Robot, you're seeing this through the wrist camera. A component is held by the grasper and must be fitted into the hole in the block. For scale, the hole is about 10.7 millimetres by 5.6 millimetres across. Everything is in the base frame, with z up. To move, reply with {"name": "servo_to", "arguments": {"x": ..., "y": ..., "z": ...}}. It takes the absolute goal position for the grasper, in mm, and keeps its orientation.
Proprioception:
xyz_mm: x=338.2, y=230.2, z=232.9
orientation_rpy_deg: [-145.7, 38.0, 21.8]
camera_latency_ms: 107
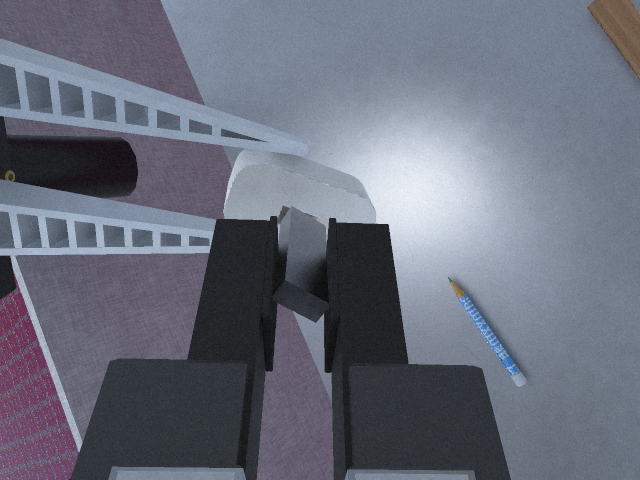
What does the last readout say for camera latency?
107 ms
